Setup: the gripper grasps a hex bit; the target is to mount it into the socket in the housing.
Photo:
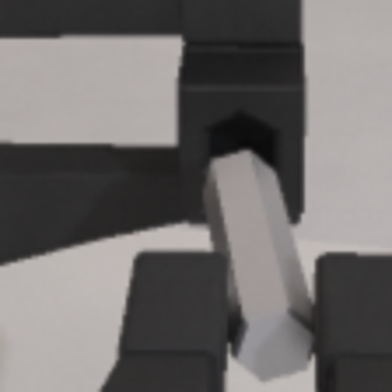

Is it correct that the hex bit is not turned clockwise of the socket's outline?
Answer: No
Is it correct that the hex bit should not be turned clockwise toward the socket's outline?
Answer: Yes
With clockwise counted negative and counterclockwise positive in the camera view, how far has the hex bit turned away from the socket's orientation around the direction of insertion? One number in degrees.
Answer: -15.7°
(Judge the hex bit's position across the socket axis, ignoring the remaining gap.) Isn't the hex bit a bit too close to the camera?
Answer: Yes
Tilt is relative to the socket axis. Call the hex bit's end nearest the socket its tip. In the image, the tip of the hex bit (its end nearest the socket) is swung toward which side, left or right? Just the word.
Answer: left
